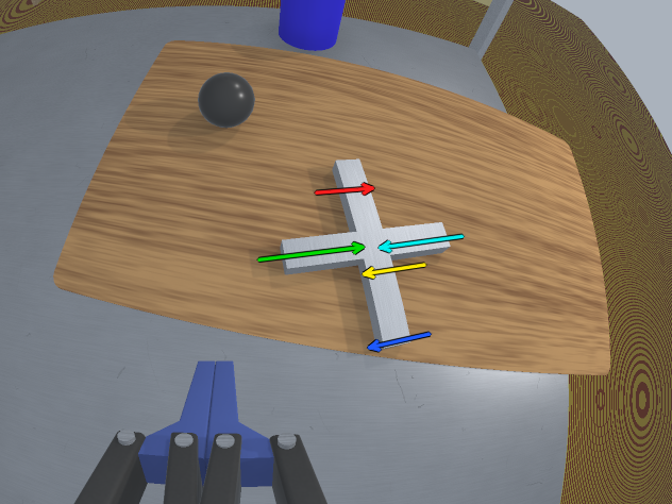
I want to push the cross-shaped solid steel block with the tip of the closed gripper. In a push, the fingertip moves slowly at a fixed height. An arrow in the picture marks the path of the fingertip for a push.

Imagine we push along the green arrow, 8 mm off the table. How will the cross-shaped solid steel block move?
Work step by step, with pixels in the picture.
The push goes from [259, 259] to [362, 247].
In the picture, it goes mostly right.
The center of mass is at [370, 246].
The push's line passes through the center of mass.
Pushing right, through the center of mass, slides it with almost no turn.
Answer: It slides along with almost no turn.
